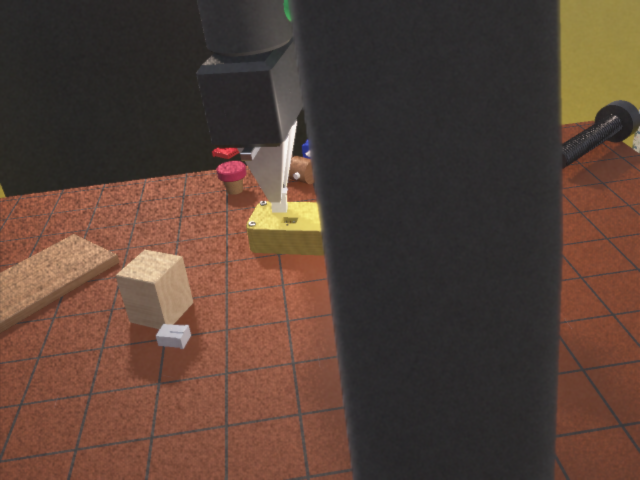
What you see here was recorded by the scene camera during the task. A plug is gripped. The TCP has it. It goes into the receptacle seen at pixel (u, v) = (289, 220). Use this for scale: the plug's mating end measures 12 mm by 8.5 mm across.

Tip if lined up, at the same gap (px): x=289, y=219
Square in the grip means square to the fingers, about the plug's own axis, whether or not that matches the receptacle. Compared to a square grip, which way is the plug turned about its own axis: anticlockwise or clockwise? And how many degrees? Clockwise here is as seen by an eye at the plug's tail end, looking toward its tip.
Unclear from this view: probably between 15.0° clockwise and 16.0° anticlockwise. I'd look again from closer, or from another side.
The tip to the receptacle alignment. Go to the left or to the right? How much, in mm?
Right, 7 mm
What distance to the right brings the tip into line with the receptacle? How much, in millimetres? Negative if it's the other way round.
+7
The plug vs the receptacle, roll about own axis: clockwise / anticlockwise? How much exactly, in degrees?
Unclear from this view: probably between 4.0° anticlockwise and 35.0° anticlockwise. I'd look again from closer, or from another side.
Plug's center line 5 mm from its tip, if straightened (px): x=279, y=204
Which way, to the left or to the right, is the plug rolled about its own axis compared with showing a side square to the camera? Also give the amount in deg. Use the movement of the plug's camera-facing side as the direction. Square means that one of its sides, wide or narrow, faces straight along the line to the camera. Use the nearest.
Unclear from this view: somewhere between 24.0° left and 7.0° right. I'd look again from closer, or from another side.
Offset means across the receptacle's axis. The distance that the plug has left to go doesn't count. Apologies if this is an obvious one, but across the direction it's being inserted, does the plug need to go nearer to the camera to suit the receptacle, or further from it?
nearer
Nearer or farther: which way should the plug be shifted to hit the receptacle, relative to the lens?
Nearer
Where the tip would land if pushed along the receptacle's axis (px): x=279, y=210
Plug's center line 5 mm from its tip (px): x=279, y=204
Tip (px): x=279, y=210
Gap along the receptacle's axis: 1 mm
